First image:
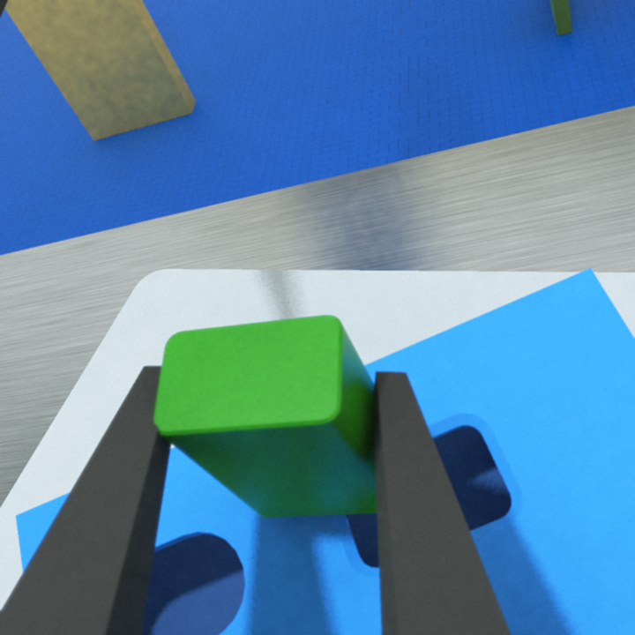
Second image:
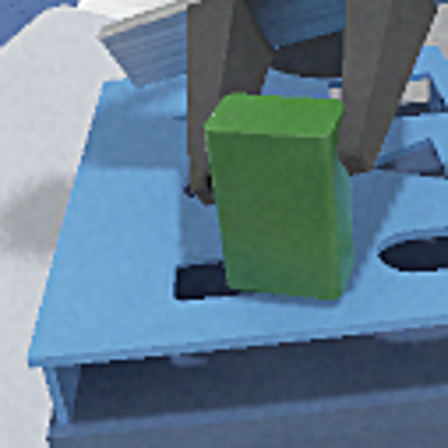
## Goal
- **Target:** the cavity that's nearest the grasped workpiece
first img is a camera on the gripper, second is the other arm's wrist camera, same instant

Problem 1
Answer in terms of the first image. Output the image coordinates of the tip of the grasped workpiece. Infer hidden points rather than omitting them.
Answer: (328, 471)
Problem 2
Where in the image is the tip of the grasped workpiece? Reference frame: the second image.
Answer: (291, 274)
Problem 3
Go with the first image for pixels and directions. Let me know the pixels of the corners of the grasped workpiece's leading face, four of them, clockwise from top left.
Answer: (263, 435), (398, 426), (399, 510), (257, 516)
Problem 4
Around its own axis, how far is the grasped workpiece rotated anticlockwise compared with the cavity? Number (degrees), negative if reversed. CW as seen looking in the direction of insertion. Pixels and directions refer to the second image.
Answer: -20
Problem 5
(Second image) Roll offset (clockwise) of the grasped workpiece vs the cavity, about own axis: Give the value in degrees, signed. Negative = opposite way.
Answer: 20
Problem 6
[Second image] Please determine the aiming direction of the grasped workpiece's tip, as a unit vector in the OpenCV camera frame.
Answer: [0.08, 0.80, 0.59]
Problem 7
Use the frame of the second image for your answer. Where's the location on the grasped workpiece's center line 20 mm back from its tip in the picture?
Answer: (284, 206)
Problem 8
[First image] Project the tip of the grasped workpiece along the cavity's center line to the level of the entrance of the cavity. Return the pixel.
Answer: (332, 475)
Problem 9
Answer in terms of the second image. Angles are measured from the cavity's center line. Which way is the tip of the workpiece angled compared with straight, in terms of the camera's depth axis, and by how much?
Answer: Away from the camera, 4°
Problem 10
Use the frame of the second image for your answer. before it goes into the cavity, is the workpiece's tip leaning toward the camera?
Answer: no
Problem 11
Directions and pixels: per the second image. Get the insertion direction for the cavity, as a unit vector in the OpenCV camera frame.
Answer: [0.09, 0.85, 0.52]
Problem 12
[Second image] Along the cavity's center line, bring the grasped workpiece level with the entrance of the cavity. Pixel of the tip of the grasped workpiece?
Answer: (292, 285)
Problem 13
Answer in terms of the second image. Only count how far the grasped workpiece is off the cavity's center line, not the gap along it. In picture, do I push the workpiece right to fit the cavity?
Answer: No
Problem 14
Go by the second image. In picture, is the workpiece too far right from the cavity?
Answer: Yes
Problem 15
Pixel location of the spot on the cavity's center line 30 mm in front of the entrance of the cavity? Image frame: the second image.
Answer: (217, 167)
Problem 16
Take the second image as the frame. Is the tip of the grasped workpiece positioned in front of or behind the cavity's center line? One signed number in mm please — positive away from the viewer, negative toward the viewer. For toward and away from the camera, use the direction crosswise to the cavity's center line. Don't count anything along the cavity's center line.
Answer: -10.5
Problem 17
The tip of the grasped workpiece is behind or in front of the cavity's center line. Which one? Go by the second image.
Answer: In front
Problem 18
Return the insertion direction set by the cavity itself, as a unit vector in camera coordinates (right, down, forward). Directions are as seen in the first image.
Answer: [0.26, 0.43, 0.87]
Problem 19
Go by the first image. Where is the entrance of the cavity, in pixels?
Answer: (420, 493)
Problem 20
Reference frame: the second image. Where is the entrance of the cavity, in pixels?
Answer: (232, 270)
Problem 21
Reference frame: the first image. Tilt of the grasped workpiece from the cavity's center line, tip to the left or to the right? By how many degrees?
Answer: Right, 1 degree
